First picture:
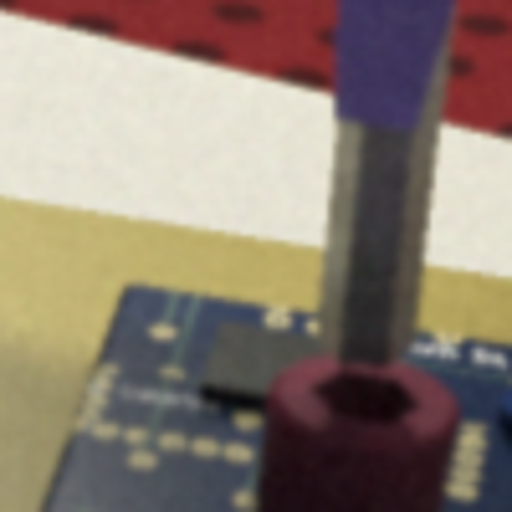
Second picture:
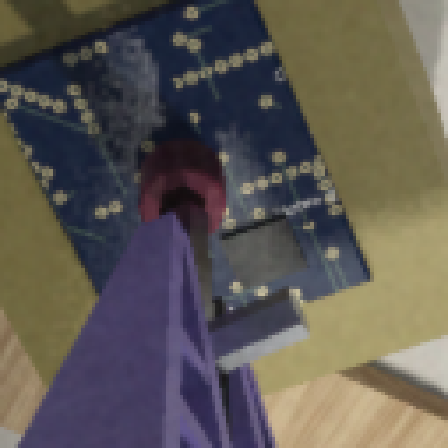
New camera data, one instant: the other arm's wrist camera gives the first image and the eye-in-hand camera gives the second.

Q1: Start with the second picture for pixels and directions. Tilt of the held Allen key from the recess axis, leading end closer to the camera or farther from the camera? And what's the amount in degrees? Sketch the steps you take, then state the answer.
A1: Leading end at (188, 221)
10 mm back along its center line: (188, 257)
If it were straight, that would be at (189, 267)
The difference has a component of 9.6 px closer to the camera
At about 7.79 px/mm, that's 9.6 / 7.79 = 1.2 mm
Its tail end leans asin(1.2 / 10) = 7° that way, so its leading end points farther from the camera
=> Farther, 7°
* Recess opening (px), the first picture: (365, 396)
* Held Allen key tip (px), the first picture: (364, 345)
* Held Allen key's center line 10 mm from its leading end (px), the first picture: (382, 181)
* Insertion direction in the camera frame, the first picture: [-0.06, 0.80, 0.60]
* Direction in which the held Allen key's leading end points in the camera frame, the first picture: [0.02, 0.73, 0.68]
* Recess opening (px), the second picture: (182, 207)
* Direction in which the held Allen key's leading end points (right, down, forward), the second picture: [0.02, -0.40, 0.92]
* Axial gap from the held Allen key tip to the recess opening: 2.7 mm
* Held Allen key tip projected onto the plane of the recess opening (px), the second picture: (188, 209)
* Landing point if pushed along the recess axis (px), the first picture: (357, 390)
